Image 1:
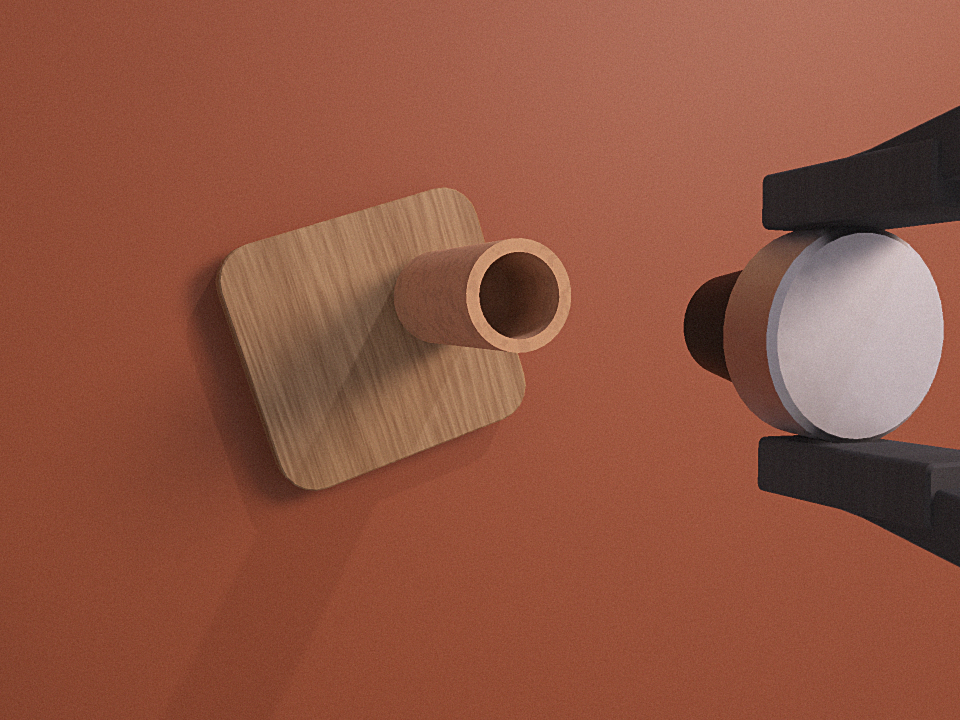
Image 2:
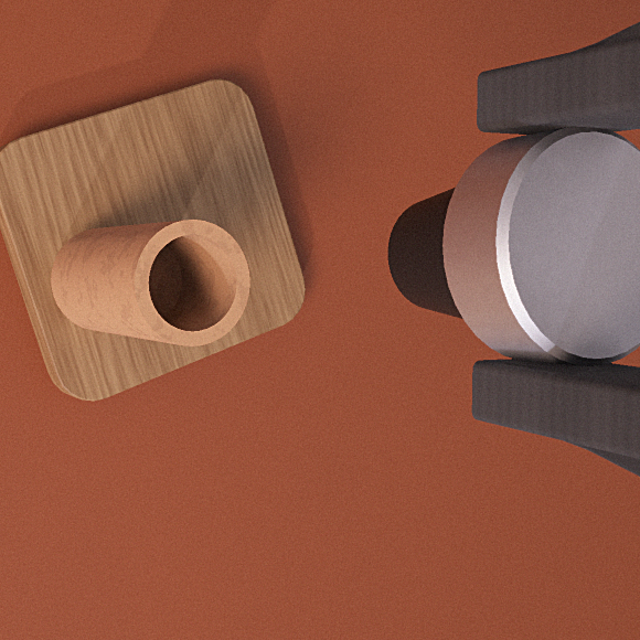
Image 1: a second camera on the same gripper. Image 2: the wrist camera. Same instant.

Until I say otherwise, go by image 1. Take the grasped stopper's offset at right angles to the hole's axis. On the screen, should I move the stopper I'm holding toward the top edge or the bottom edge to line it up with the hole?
top
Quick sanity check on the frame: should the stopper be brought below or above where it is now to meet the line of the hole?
Above
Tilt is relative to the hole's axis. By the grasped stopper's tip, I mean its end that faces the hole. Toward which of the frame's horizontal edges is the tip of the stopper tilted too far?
Toward the top edge
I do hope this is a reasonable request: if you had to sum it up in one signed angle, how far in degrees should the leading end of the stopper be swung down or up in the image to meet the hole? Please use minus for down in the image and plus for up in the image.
-2°
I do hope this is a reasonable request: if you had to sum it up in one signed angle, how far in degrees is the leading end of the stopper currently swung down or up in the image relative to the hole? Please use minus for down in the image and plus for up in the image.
+2°
